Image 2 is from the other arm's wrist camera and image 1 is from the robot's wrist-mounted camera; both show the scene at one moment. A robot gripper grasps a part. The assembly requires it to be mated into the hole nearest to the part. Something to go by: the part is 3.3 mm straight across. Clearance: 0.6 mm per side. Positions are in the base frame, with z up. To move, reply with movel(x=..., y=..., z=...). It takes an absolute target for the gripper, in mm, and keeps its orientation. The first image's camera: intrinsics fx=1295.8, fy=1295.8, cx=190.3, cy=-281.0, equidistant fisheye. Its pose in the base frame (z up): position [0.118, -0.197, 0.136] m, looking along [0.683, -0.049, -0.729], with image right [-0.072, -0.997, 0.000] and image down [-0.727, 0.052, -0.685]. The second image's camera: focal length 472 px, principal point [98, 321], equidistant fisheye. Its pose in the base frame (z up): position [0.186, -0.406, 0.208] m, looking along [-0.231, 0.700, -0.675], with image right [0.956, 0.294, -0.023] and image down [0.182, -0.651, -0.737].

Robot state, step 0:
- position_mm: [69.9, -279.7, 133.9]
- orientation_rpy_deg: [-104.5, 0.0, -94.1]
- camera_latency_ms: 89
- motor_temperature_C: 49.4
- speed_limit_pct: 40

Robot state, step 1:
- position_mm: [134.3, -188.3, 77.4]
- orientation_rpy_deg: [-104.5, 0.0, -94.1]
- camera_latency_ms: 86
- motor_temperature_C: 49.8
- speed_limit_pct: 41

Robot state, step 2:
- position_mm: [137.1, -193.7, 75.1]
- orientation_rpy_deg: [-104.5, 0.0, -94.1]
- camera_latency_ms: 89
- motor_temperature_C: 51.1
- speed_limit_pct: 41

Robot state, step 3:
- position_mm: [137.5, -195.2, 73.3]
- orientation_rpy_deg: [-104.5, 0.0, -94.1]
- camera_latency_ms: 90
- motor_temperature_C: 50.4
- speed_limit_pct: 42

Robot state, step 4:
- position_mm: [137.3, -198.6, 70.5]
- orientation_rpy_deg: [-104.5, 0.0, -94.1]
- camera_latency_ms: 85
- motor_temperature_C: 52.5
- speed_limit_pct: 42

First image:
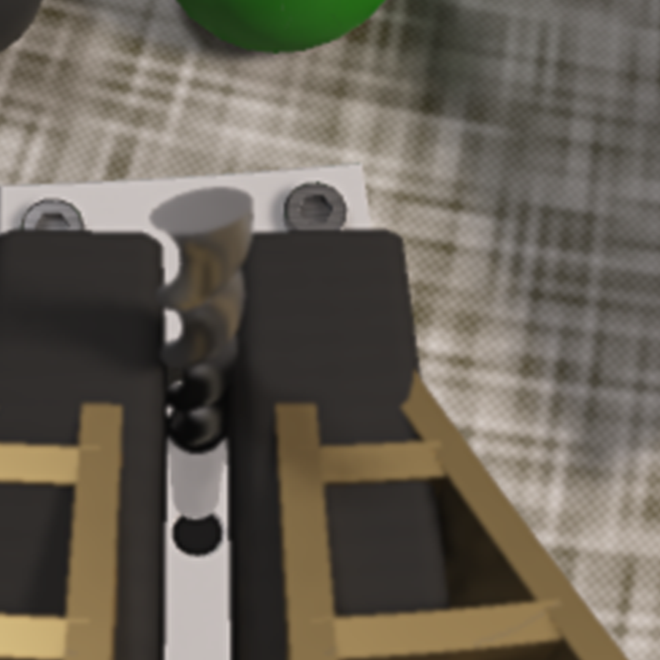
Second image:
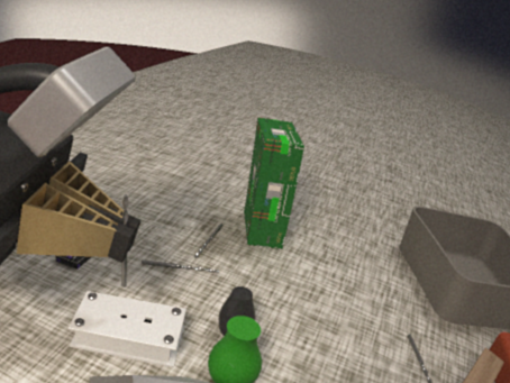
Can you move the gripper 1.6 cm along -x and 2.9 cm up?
movel(x=121.3, y=-198.6, z=99.5)
